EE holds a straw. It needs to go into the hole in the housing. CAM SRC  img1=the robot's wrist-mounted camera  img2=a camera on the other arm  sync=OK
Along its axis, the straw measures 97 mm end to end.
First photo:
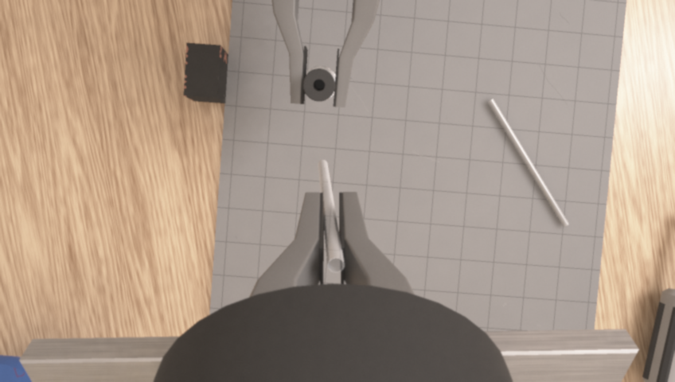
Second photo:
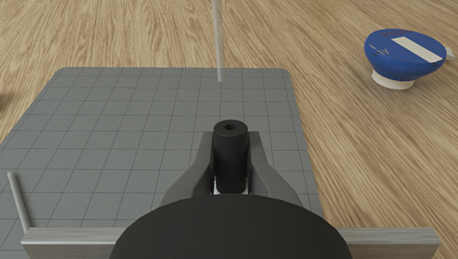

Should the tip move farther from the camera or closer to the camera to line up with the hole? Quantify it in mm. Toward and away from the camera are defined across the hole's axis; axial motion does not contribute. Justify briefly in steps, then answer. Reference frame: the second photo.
Tip at (222, 80), hole at (230, 127)
Gap along the axis ≈ 7.7 mm
Pushed straight in, it lands at (222, 94)
Its miss has a component of 32.2 px farther from the camera
Scale that way ≈ 0.95 px/mm
Offset = 32.2 / 0.95 = 33.9 mm
So: Closer, 33.9 mm

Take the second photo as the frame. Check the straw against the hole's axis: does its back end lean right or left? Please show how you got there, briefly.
Tip at (222, 80)
30 mm back along its center line: (217, 16)
If it were straight, that would be at (220, 16)
The difference has a component of 3.4 px left
At about 2.23 px/mm, that's 3.4 / 2.23 = 1.5 mm
Its back end leans asin(1.5 / 30) = 3° that way, so its tip points right
So: Left

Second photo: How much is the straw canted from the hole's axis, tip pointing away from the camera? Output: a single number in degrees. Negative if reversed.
-4

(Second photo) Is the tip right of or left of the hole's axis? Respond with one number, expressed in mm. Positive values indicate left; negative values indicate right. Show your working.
Tip at (222, 80), hole at (230, 127)
Gap along the axis ≈ 7.7 mm
Pushed straight in, it lands at (222, 94)
Its miss has a component of 7.3 px left
Scale that way ≈ 2.18 px/mm
Offset = 7.3 / 2.18 = 3.3 mm
So: 3.3
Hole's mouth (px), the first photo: (319, 85)
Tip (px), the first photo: (322, 164)
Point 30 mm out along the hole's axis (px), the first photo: (317, 87)
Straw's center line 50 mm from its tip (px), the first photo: (327, 201)
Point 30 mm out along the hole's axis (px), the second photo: (229, 55)
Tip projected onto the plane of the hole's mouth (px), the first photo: (322, 161)
